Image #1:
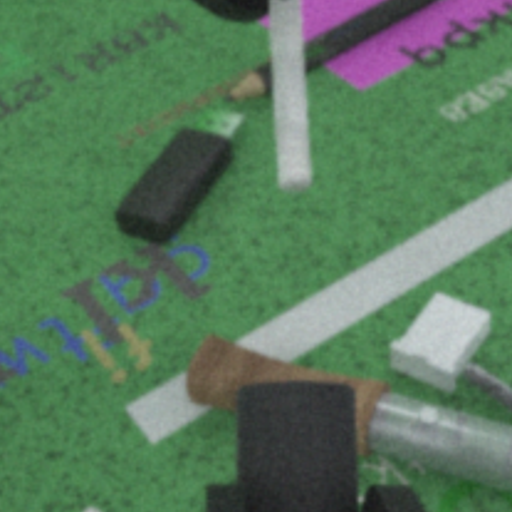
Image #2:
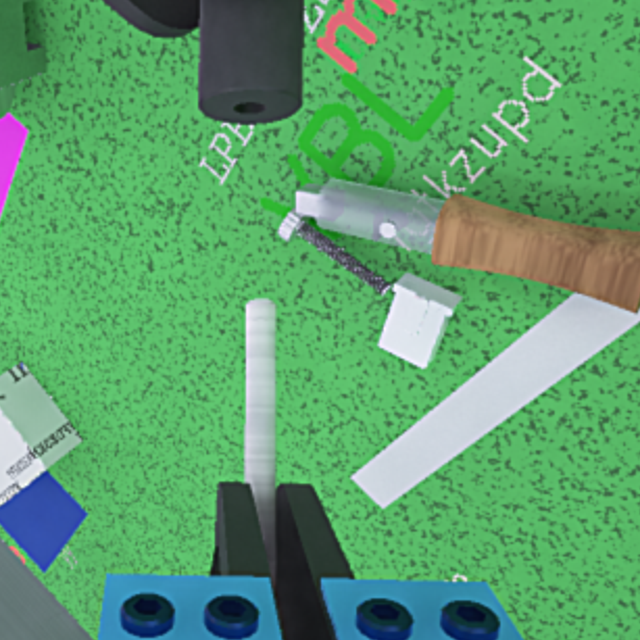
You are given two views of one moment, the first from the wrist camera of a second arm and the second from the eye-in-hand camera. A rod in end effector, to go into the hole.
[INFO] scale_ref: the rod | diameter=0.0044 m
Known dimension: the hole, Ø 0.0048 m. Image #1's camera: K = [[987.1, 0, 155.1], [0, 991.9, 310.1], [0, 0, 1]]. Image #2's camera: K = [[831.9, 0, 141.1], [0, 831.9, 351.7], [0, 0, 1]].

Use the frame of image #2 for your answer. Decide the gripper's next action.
Tilt the rod's back end 2 degrees away from the camera, pivoting on its tip. Shift the rod 2 mm left and 3 mm towards the camera. Then slide it straight in.
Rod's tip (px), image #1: (295, 188)
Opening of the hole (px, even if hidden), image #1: (295, 387)
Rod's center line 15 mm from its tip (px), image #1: (289, 85)
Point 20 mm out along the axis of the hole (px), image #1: (292, 236)
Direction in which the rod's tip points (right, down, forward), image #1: [0.03, 0.98, -0.19]
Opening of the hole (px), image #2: (249, 108)
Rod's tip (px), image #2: (261, 301)
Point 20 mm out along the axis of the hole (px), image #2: (247, 244)
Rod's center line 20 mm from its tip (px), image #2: (260, 438)
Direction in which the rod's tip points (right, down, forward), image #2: [0.02, -1.00, 0.10]
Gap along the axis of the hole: 28 mm
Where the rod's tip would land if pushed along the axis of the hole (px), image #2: (264, 115)
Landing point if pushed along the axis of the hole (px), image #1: (299, 391)
